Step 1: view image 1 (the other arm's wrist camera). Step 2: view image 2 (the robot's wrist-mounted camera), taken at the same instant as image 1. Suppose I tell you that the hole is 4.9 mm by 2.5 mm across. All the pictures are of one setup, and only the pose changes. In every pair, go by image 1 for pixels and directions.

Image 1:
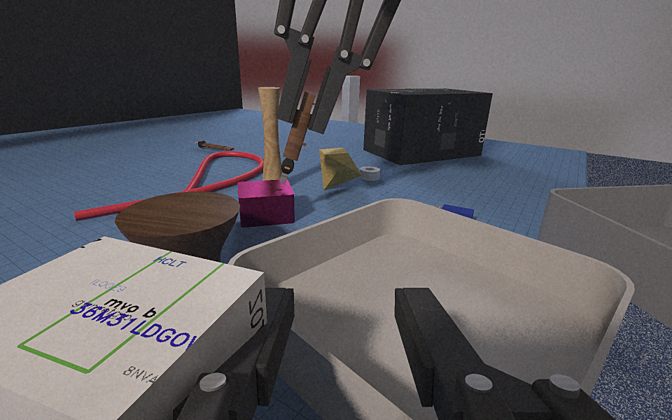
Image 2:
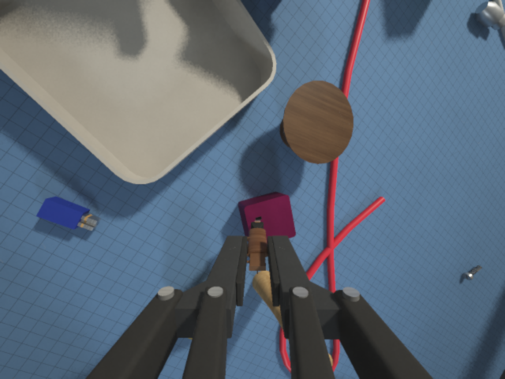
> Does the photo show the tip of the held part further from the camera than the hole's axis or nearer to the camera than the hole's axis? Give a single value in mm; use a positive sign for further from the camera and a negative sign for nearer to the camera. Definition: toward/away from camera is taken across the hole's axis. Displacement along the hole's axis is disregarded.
+0.5
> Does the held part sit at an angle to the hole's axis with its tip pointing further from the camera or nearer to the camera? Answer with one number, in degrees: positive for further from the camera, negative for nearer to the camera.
-1
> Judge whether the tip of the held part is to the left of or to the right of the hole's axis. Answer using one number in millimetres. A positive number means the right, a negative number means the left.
+2.5
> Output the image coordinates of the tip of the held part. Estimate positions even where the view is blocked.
[282, 183]

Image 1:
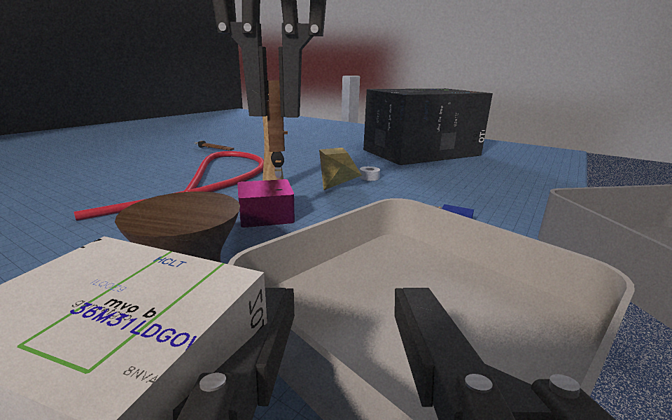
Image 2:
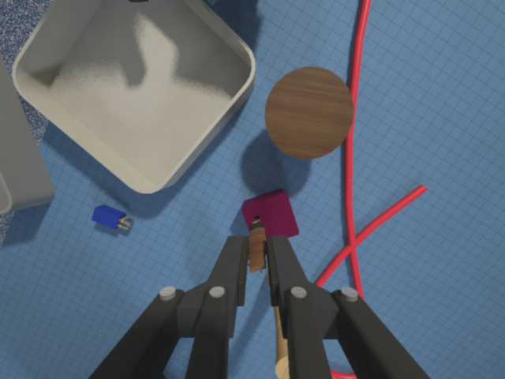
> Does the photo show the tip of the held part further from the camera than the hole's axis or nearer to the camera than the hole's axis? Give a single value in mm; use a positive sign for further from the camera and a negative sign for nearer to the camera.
+0.1
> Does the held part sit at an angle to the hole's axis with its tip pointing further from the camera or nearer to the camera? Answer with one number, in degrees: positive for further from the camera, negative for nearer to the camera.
0
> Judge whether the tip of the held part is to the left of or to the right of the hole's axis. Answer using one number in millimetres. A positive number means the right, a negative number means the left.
0.0
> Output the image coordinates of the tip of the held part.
[278, 178]

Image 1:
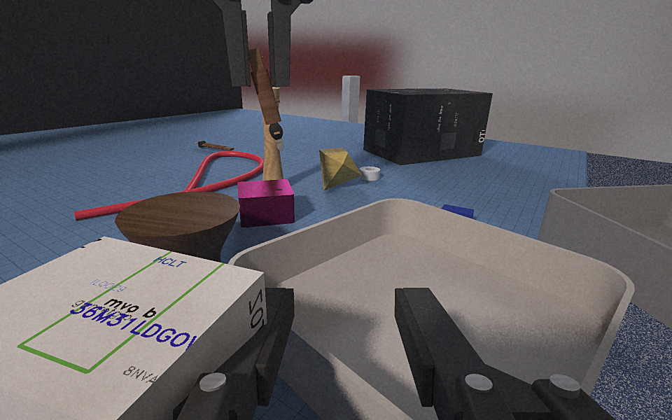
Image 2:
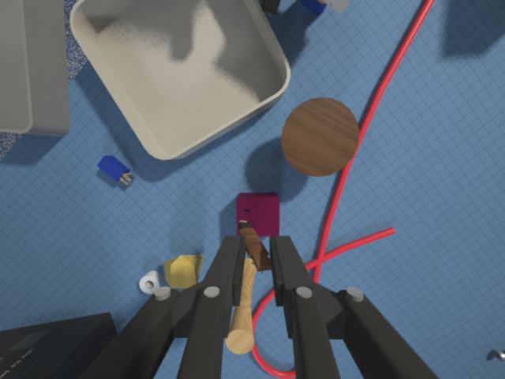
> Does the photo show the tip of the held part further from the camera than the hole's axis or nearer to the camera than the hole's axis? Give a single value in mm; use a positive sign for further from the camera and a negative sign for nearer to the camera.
+0.1
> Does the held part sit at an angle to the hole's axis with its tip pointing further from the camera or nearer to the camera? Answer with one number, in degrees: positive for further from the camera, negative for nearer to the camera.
+1
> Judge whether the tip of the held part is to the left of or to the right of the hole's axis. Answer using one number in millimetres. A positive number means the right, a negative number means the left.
+2.9
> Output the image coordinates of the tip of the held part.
[281, 150]

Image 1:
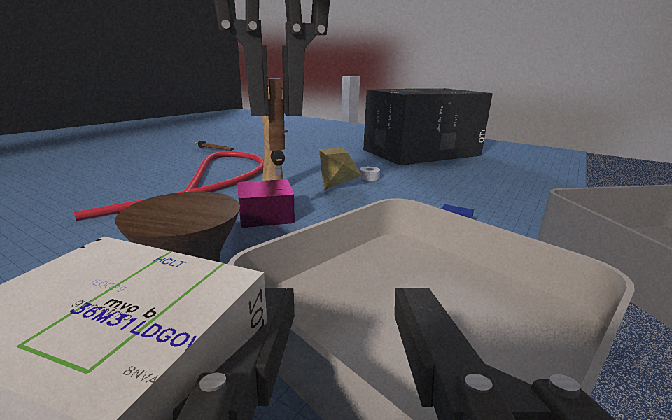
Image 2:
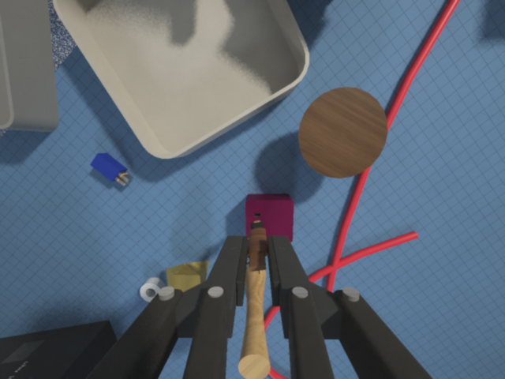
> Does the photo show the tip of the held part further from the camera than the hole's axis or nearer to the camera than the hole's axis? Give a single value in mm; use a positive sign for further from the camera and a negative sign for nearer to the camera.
+1.6
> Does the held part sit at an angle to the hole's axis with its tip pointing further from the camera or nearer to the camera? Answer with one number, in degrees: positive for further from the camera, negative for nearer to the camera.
+2
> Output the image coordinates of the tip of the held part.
[278, 176]

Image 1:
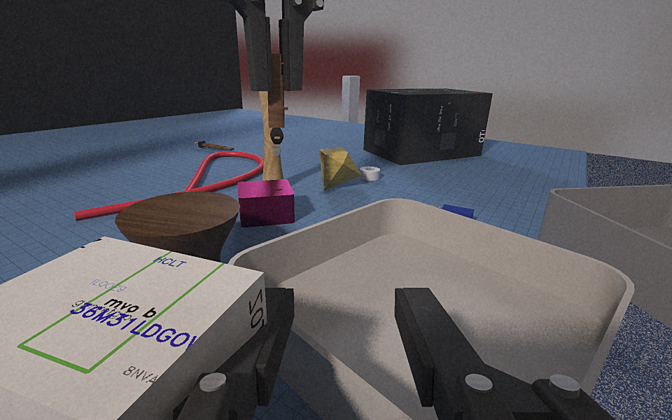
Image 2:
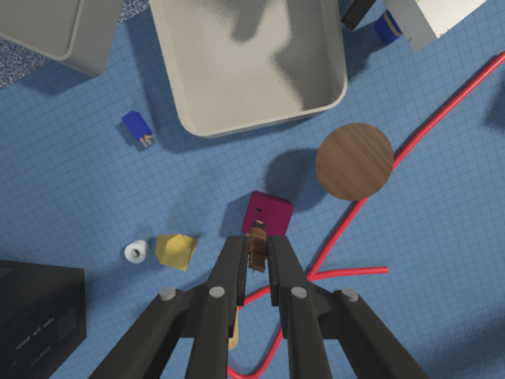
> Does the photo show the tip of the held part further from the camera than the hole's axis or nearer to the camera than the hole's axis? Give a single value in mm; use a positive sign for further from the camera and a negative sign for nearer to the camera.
+1.9
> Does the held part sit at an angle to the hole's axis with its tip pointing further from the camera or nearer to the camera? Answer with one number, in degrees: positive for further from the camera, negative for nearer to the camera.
0
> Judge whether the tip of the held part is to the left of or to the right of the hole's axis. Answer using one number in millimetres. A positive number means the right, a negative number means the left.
-0.2
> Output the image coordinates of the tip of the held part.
[277, 155]
